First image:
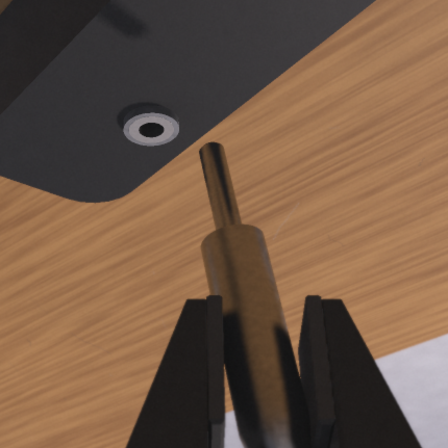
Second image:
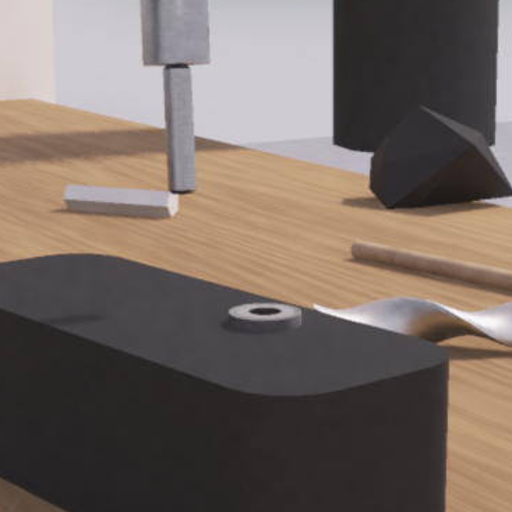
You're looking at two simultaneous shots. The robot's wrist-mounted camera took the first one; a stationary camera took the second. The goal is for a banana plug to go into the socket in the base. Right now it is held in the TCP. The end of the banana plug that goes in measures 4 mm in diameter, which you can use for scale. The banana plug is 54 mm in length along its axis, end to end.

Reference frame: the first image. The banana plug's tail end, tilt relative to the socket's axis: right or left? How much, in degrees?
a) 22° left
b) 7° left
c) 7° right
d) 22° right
c

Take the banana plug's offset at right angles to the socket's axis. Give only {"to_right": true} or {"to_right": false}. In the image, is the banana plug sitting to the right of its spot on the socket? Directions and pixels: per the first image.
{"to_right": true}

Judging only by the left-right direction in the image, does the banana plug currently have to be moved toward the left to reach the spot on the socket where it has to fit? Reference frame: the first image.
Yes

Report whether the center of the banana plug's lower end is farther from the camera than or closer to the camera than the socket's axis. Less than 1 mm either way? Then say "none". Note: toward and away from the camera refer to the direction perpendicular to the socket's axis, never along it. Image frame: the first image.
Closer

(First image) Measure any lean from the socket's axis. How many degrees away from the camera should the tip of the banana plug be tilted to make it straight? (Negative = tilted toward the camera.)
-3°

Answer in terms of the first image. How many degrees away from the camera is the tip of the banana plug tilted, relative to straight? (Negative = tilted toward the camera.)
3°
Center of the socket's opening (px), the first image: [151, 129]
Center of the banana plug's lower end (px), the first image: [210, 147]
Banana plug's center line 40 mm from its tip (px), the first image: [263, 380]
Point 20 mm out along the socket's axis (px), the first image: [154, 227]
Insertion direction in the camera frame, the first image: [-0.05, -0.84, 0.54]
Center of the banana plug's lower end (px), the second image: [182, 194]
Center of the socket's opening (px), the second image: [265, 311]
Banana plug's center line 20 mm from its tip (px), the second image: [175, 50]
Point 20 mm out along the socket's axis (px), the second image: [264, 164]
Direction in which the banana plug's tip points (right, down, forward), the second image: [0.04, 0.99, 0.12]
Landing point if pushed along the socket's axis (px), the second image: [184, 291]
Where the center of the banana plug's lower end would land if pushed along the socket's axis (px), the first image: [205, 77]

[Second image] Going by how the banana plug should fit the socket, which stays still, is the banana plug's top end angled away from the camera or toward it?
The top end is angled 7 degrees away from the camera.

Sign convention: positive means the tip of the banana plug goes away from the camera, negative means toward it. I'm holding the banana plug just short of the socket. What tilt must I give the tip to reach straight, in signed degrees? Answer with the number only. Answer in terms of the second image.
7

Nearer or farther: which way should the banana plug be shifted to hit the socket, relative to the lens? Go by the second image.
Nearer

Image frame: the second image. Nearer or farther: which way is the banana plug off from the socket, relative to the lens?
Farther
